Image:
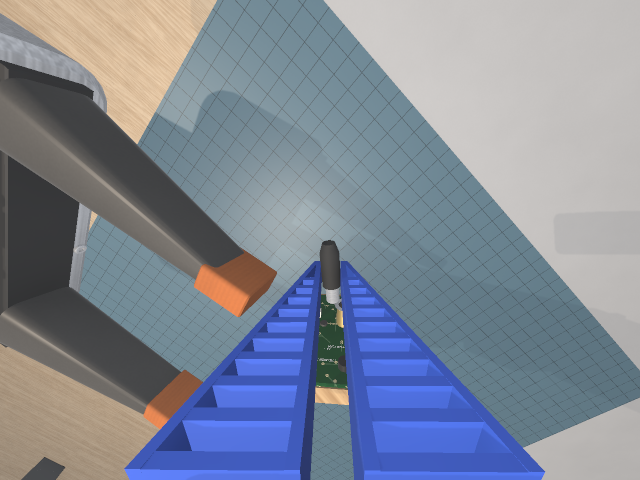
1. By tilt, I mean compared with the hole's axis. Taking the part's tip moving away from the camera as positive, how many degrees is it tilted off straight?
3°

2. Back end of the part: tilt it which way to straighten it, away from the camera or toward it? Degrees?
Away from the camera, 3°

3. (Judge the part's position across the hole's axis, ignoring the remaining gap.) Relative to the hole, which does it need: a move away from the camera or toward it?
toward

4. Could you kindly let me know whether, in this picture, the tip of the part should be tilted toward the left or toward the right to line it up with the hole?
The tip should be tilted toward the left.

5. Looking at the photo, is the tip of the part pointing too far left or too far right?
It's pointing too far right.

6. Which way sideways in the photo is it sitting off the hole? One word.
left

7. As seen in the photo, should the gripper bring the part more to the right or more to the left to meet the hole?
It should bring it more to the right.
